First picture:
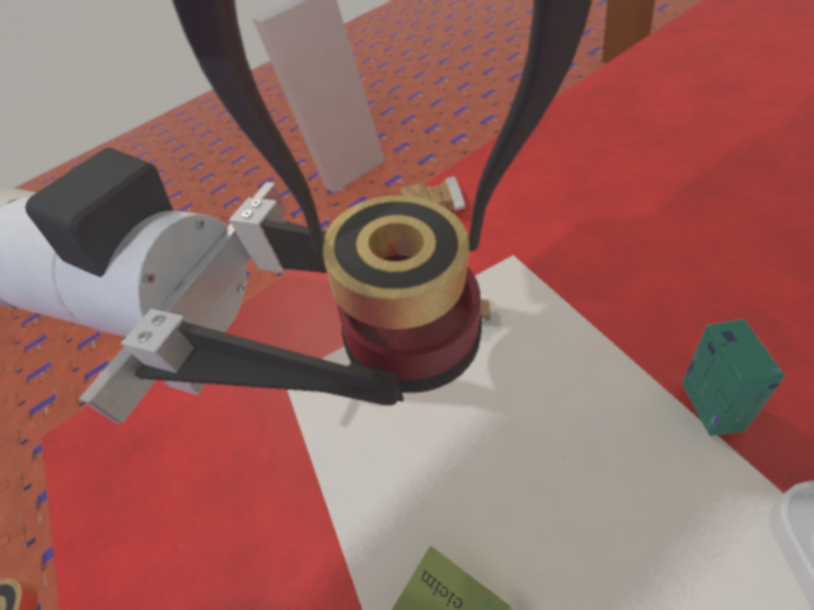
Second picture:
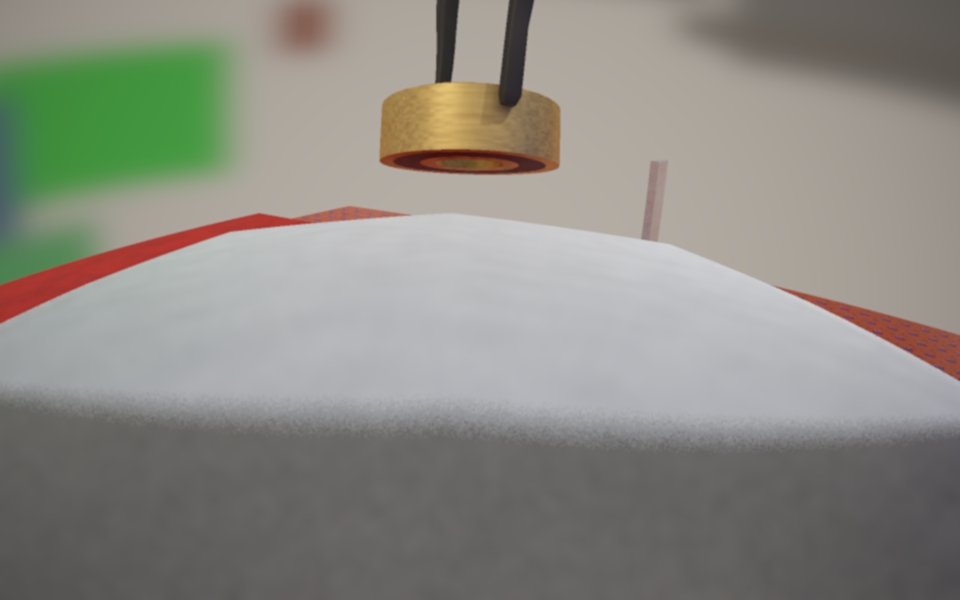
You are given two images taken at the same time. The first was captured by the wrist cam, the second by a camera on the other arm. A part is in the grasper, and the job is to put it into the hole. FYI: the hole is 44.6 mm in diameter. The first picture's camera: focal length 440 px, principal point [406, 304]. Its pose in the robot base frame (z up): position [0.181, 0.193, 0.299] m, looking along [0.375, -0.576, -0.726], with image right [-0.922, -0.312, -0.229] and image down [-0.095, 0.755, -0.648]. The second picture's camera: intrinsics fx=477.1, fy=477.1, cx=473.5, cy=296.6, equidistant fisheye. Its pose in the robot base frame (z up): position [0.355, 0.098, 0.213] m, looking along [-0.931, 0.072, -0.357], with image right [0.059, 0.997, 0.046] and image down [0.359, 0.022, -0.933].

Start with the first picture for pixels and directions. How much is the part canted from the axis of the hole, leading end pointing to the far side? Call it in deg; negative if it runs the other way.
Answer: 1
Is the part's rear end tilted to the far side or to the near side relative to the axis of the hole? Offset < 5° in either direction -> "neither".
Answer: neither
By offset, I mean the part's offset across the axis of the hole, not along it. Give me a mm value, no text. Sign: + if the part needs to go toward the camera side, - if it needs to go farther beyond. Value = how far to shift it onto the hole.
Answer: -3.2
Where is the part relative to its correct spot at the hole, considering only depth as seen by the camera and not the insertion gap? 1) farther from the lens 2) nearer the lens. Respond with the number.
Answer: 2
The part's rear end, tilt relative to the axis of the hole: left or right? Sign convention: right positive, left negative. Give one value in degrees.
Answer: 3
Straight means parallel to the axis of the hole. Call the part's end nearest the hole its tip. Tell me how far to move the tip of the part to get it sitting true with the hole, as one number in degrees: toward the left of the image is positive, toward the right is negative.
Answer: -3°
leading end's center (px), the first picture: [397, 273]
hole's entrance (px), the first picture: [408, 295]
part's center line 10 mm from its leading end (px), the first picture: [396, 251]
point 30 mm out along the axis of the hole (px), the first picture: [402, 231]
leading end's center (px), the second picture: [469, 164]
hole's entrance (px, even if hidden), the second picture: [450, 225]
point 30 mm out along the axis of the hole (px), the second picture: [454, 105]
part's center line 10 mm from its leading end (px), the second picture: [470, 124]
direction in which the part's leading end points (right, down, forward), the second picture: [-0.03, 0.99, 0.14]
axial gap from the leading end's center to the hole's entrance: 15.2 mm
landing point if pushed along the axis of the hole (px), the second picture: [467, 226]
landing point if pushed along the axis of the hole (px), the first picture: [401, 302]
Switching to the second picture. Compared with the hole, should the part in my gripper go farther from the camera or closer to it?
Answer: It should go farther from the camera.
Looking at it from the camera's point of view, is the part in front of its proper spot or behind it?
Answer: front
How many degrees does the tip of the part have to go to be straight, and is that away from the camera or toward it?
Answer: 3°, away from the camera
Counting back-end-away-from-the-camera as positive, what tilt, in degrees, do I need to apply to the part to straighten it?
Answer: -3 degrees
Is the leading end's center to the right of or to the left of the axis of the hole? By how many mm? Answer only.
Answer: right, 4.1 mm
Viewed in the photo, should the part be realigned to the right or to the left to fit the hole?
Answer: Left
